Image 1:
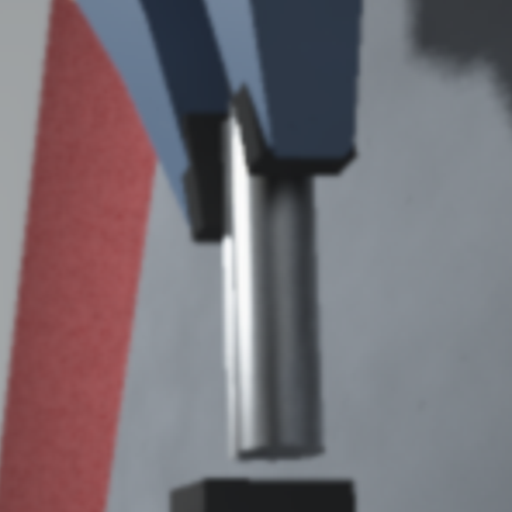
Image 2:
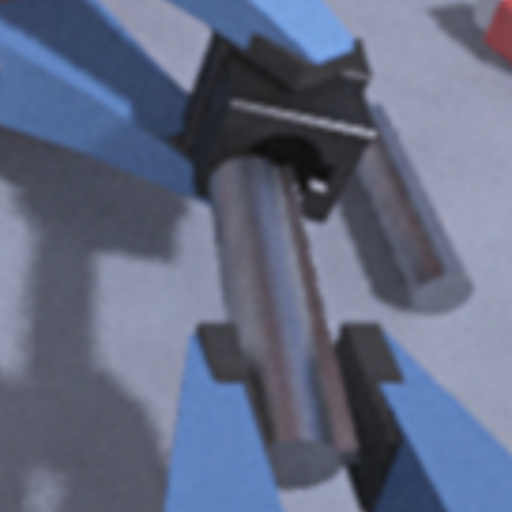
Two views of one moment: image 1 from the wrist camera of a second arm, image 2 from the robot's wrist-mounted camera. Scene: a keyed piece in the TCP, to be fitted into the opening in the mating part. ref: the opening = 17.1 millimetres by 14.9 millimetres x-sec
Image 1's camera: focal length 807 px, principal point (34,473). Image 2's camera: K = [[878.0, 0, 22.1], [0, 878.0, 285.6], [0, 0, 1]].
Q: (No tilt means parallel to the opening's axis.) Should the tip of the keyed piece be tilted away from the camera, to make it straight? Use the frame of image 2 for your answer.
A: Yes
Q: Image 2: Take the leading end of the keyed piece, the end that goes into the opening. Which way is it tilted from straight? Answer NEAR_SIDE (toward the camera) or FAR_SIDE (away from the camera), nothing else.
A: NEAR_SIDE
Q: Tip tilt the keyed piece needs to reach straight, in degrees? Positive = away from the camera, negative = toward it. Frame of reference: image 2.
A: +3°
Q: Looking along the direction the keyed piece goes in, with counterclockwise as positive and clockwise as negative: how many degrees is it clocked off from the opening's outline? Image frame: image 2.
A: 33°
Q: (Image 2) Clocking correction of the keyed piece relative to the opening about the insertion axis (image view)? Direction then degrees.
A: CW 33 deg
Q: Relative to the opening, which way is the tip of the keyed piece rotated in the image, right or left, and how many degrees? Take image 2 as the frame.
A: Left, 3 degrees
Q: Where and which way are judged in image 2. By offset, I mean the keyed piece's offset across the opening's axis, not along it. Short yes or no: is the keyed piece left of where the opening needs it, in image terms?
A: Yes
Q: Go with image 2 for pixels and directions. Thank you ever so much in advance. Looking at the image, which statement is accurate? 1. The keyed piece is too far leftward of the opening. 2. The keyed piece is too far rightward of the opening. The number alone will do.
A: 1
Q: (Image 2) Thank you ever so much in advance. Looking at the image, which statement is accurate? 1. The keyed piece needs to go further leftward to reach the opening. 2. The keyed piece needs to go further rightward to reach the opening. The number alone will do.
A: 2
